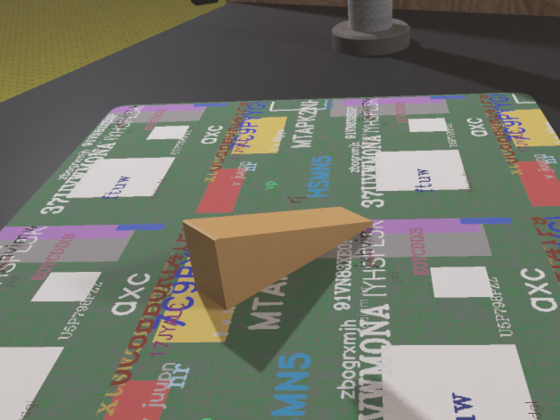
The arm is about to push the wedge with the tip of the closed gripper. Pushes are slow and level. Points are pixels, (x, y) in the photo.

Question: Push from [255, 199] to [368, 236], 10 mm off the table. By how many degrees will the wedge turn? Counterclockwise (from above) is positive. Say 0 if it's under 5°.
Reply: -39
